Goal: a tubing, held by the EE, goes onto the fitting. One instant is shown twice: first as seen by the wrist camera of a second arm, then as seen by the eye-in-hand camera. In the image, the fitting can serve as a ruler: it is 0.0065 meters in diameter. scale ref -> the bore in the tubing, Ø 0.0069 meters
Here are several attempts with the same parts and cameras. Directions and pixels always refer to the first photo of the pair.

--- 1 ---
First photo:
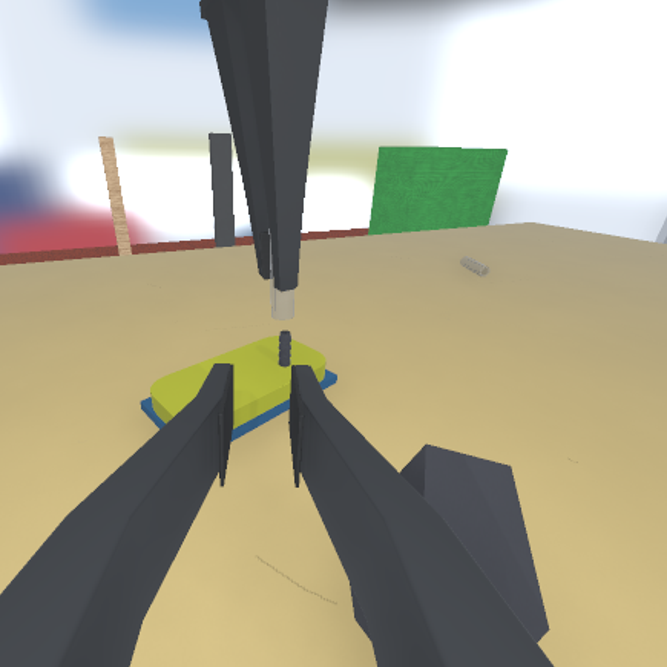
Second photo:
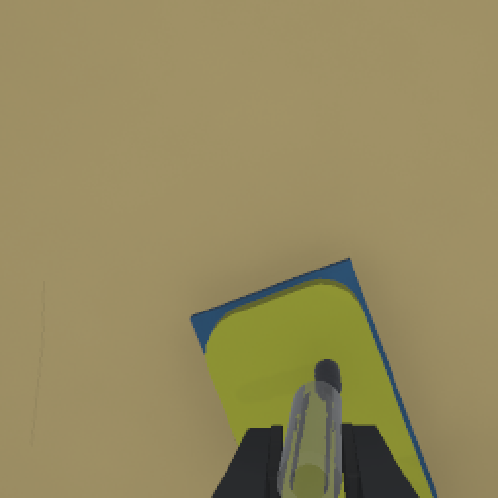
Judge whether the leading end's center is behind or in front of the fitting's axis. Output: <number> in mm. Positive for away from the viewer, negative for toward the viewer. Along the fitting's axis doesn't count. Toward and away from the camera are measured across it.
3
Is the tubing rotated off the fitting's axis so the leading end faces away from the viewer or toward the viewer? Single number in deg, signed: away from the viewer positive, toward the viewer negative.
-2
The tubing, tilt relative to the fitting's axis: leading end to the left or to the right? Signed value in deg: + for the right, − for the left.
2

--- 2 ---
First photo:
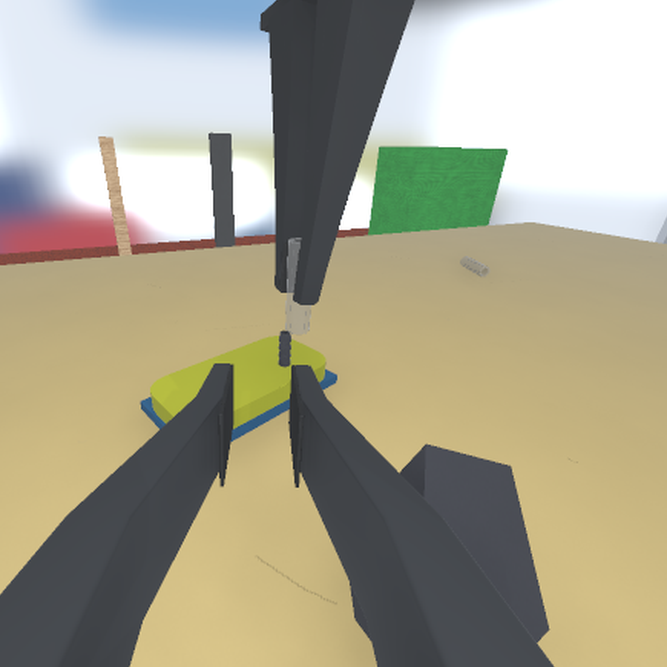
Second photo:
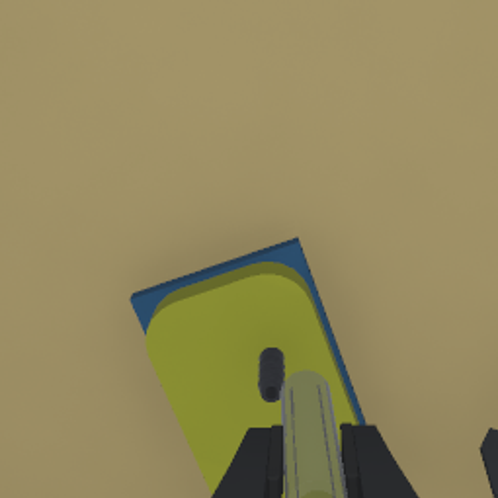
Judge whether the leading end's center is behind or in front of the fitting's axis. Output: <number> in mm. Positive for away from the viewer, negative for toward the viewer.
-6
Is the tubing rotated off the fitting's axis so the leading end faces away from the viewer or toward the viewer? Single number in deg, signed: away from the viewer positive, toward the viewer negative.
1
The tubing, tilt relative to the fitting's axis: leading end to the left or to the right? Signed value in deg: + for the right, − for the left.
0

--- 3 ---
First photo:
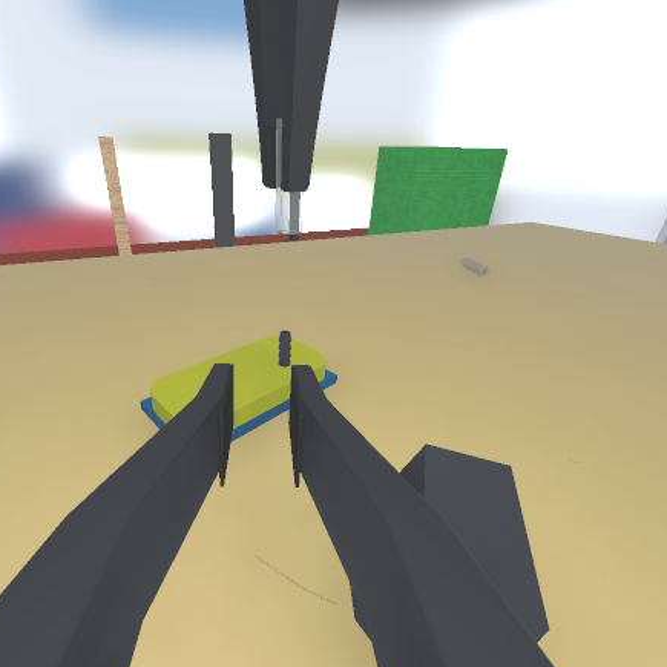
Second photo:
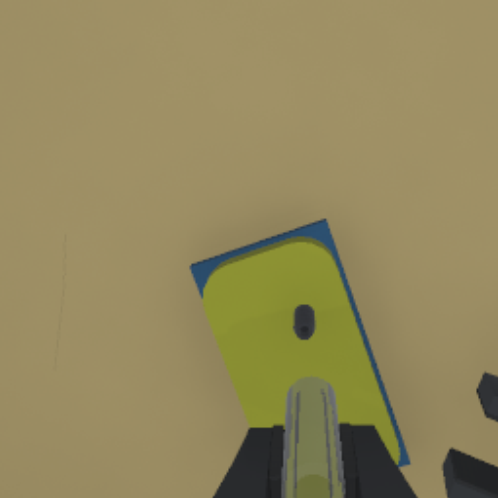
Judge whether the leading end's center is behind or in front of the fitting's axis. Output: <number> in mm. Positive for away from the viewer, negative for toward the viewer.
-1
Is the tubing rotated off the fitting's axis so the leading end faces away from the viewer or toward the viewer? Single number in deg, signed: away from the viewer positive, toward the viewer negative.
0
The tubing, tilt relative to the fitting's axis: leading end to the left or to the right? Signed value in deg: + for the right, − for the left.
0

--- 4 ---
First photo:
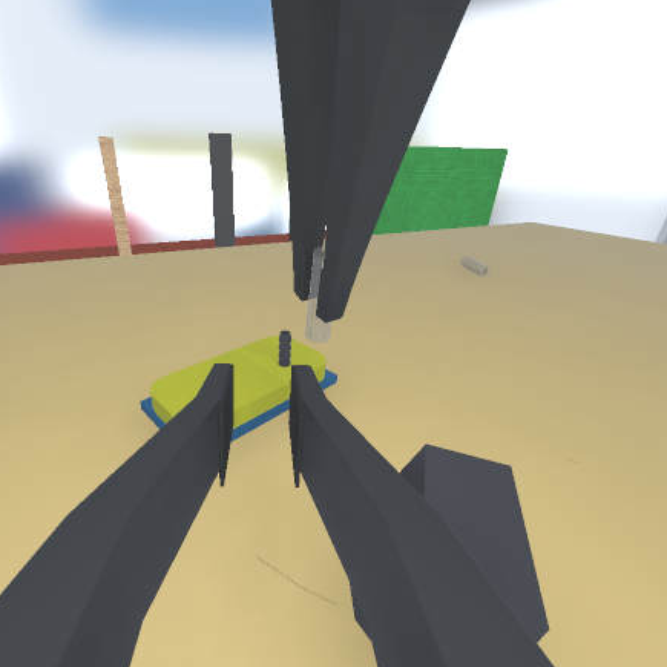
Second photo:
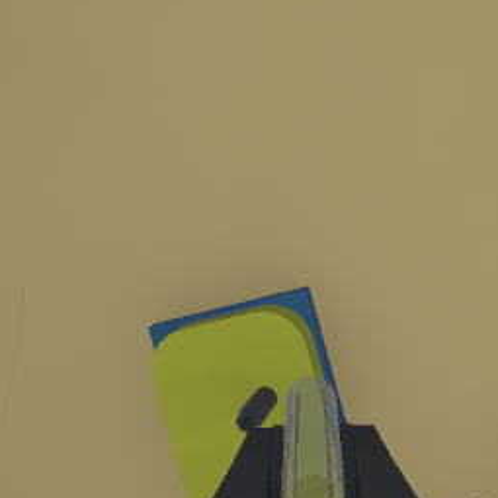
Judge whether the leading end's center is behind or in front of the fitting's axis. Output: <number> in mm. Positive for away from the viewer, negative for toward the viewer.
-10
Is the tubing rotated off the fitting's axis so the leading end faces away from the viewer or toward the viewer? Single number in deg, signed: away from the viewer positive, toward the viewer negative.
12
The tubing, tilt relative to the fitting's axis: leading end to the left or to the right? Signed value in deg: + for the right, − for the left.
-2

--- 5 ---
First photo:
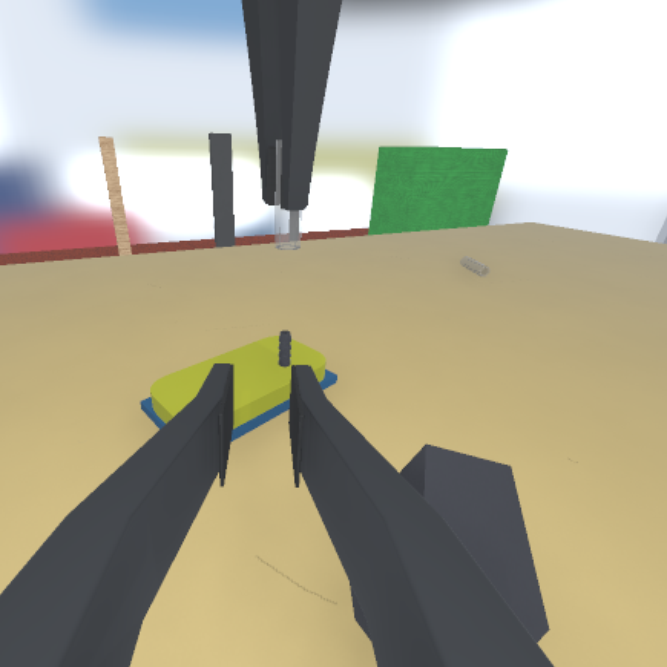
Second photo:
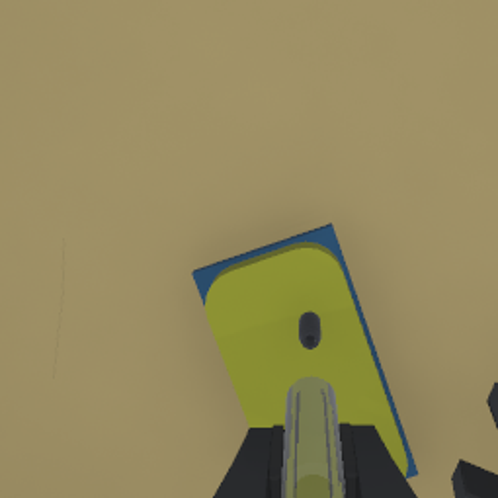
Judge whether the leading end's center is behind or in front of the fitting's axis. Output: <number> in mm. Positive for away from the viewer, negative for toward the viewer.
0
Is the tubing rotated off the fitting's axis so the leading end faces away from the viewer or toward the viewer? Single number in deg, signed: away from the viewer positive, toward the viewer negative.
0
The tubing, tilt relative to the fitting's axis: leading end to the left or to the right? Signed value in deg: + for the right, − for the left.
0
